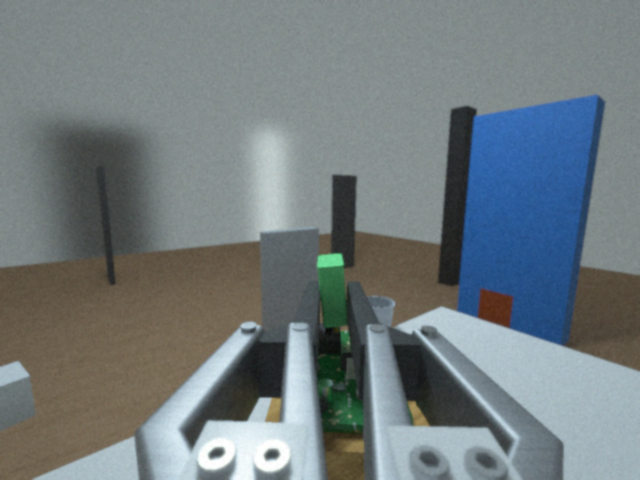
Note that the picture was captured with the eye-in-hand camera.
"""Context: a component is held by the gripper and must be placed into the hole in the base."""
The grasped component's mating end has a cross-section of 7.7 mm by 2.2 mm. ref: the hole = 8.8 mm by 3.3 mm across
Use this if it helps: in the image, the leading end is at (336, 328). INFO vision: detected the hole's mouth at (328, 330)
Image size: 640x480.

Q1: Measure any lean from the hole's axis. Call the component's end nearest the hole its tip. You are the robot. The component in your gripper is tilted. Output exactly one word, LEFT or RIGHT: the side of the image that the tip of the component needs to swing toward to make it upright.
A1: LEFT
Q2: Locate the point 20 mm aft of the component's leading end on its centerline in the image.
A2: (332, 288)
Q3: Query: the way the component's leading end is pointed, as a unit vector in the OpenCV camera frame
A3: [0.09, 0.98, 0.20]
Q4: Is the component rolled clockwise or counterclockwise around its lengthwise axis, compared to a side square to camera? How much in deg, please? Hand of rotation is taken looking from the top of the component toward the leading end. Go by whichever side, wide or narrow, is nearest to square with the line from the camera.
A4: Hard to tell from this view: somewhere between 22.0° clockwise and 8.0° counterclockwise. A closer look or another angle would help.
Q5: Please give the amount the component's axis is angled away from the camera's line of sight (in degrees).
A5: 61.9
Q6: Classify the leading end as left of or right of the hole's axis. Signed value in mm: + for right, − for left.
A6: 4
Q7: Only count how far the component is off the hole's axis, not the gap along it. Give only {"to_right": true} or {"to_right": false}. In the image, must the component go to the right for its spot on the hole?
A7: {"to_right": false}
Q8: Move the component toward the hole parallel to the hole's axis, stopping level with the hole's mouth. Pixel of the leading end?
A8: (336, 329)
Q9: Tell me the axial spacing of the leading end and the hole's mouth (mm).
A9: 0
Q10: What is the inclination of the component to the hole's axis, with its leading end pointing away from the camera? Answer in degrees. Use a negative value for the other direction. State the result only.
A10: 2.5
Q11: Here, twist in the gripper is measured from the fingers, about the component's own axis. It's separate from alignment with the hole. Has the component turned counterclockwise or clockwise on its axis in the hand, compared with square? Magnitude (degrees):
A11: Can't tell exactly from this view: somewhere between 21.0° clockwise and 8.0° counterclockwise. A closer look or another angle would help.
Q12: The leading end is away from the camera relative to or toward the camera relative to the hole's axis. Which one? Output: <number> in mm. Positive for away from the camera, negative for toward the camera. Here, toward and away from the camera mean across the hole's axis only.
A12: 2
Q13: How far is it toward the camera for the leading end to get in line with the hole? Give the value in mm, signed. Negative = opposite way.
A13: 2
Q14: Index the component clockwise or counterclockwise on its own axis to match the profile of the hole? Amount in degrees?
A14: Can't tell exactly from this view: somewhere between 13.0° clockwise and 16.0° counterclockwise. A closer look or another angle would help.
